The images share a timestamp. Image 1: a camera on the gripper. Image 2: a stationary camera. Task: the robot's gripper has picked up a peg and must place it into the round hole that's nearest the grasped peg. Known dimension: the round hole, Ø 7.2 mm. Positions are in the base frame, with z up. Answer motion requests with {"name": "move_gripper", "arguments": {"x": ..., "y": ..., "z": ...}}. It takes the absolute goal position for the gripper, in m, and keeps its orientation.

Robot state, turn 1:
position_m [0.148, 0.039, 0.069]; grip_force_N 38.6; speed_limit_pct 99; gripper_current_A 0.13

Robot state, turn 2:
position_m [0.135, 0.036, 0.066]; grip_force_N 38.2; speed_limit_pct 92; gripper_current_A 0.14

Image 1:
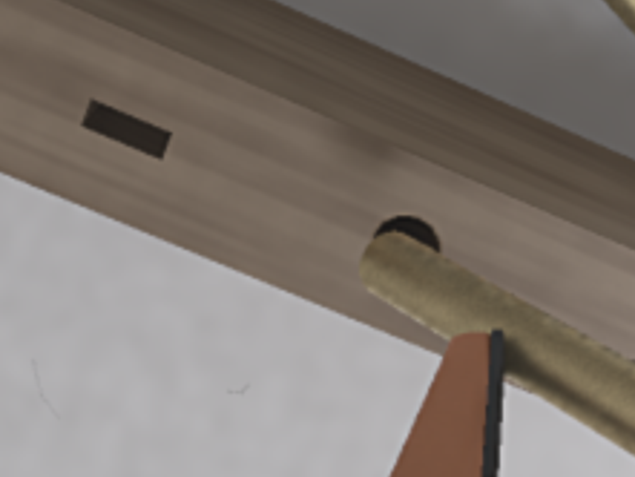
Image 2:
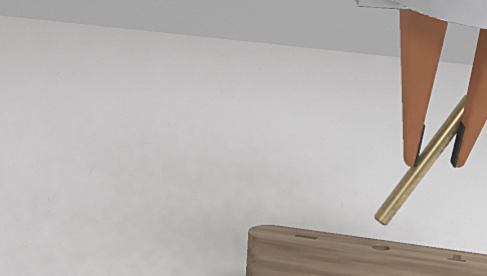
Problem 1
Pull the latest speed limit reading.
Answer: 92%

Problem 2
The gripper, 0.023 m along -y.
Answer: {"name": "move_gripper", "arguments": {"x": 0.135, "y": 0.013, "z": 0.066}}
